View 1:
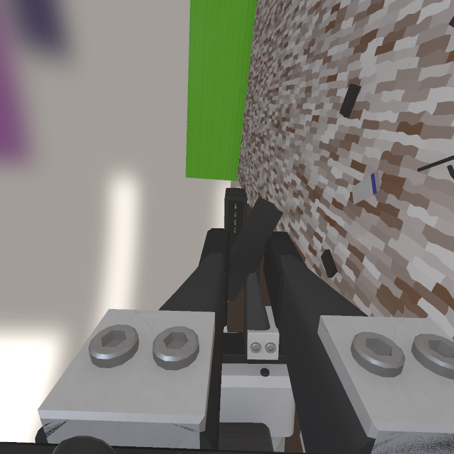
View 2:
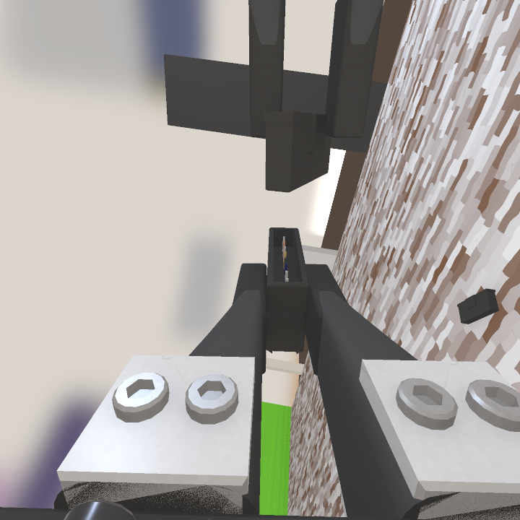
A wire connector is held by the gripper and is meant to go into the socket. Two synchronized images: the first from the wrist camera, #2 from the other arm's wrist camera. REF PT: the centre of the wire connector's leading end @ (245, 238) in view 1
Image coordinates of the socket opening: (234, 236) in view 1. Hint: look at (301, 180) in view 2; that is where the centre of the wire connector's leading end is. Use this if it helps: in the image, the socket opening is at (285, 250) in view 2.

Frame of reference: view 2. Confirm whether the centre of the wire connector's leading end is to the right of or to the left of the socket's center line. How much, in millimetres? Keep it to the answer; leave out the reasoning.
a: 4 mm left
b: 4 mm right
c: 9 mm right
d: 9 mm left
b

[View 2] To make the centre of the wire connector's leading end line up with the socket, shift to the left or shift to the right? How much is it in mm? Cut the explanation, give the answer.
4 mm left

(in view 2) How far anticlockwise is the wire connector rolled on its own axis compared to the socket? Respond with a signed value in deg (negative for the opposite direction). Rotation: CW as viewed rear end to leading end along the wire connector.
-24

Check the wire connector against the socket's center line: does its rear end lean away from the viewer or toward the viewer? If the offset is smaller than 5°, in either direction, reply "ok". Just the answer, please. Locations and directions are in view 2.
ok

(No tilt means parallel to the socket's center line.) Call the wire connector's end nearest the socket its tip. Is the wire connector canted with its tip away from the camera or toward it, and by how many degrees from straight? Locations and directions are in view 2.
Tip toward the camera, 2°

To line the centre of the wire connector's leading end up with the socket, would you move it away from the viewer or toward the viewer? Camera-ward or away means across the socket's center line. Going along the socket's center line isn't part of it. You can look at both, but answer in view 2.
Toward

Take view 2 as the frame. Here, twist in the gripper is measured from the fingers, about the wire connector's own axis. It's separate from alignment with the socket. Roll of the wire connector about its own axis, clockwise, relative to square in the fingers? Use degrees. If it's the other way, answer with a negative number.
24

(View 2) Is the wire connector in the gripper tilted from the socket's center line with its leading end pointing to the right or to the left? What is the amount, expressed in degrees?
0°
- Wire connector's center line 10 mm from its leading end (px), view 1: (246, 247)
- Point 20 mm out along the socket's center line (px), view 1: (235, 254)
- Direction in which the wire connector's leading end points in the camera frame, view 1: [0.02, -0.30, 0.95]
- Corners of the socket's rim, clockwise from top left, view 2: (273, 228), (294, 229), (302, 282), (273, 281)
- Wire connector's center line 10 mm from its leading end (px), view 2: (303, 145)
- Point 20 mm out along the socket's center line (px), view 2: (288, 186)
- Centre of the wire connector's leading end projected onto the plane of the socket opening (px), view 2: (297, 241)
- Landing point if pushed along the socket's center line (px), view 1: (243, 223)

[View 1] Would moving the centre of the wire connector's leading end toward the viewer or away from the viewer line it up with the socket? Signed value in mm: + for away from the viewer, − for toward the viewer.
7

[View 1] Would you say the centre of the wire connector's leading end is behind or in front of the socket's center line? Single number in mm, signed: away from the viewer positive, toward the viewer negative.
-7
